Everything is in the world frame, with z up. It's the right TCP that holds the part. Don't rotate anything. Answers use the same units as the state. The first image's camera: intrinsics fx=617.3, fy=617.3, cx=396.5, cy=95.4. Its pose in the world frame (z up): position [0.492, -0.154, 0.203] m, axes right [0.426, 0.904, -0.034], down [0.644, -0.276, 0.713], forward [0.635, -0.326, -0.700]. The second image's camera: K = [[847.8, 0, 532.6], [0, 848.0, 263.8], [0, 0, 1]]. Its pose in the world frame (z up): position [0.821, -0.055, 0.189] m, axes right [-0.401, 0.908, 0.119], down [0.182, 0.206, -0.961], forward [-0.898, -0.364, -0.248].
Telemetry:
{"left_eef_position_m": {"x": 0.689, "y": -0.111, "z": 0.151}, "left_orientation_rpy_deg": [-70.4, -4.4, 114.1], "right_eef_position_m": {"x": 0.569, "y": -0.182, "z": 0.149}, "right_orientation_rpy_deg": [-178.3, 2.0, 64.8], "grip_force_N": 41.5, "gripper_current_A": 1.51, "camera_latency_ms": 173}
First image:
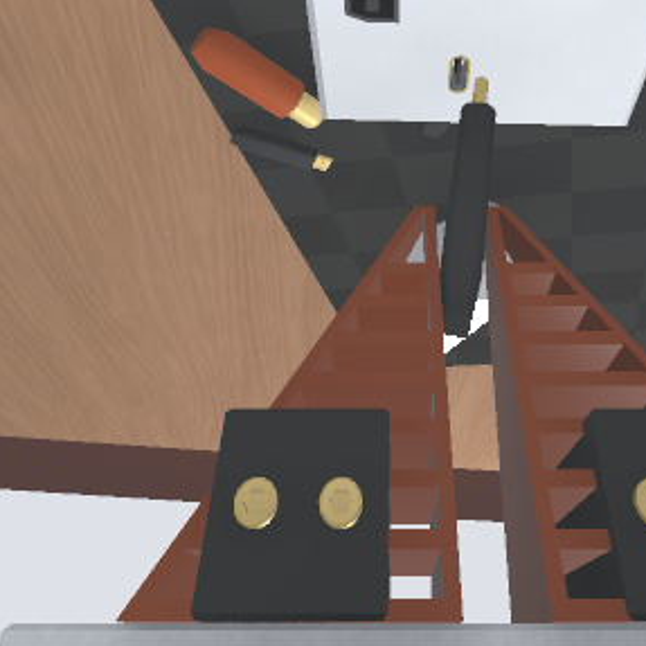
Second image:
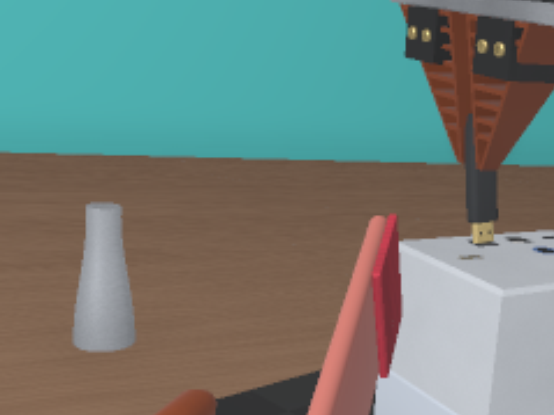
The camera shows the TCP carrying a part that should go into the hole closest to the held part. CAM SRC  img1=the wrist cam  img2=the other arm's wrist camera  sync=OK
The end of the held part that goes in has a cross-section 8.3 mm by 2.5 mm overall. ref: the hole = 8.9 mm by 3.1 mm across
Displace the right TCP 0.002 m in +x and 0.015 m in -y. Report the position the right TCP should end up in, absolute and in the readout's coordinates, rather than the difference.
{"x": 0.571, "y": -0.197, "z": 0.149}
